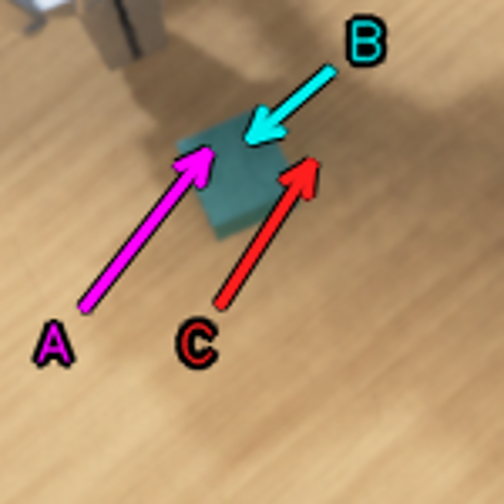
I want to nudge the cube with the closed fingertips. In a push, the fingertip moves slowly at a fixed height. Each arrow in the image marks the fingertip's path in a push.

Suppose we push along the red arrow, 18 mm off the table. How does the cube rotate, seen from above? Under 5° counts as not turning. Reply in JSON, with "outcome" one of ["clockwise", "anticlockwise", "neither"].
{"outcome": "anticlockwise"}
